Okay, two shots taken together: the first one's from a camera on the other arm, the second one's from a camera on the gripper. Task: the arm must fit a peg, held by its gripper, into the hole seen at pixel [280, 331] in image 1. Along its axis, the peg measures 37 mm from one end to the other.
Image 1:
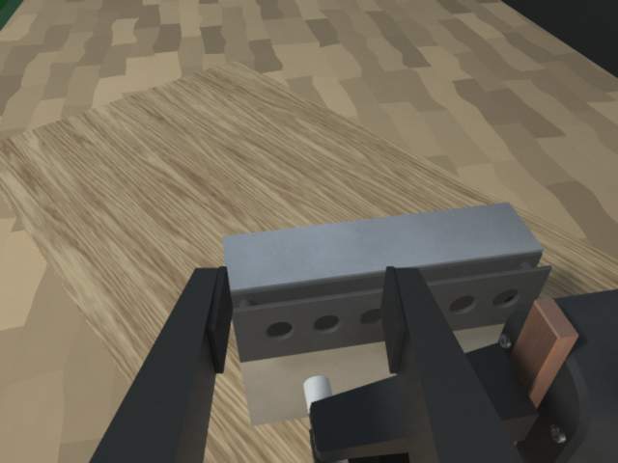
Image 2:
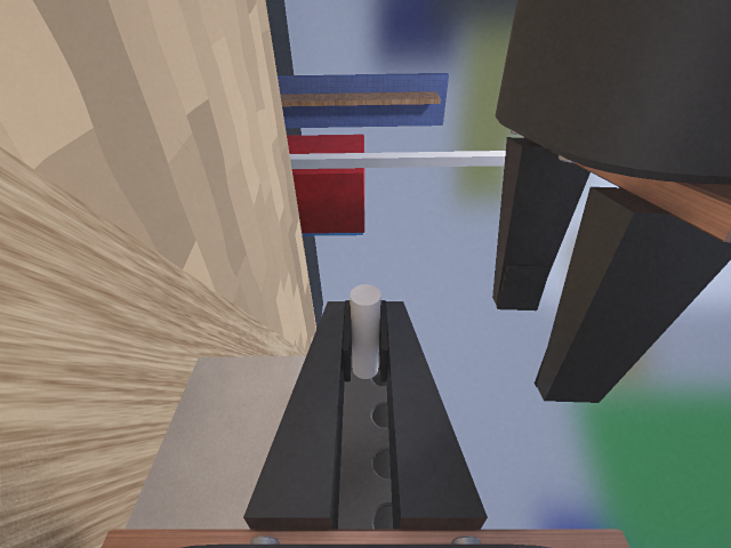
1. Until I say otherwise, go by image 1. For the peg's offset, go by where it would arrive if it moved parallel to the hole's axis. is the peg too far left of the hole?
no
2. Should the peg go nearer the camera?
Yes
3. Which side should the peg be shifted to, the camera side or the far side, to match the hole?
The camera side, 7.8 mm.
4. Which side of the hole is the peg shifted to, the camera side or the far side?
The far side, 7.8 mm.
